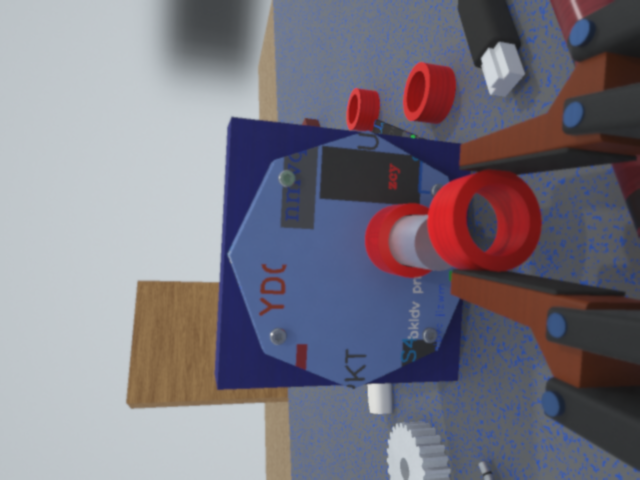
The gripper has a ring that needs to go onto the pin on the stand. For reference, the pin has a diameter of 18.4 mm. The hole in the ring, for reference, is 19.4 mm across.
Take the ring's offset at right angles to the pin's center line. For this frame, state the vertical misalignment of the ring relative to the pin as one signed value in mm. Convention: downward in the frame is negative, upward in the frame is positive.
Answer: +6.0 mm
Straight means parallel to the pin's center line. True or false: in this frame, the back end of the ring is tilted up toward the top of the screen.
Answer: True
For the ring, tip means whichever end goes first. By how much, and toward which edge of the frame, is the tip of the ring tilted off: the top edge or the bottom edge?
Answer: 5° toward the bottom edge
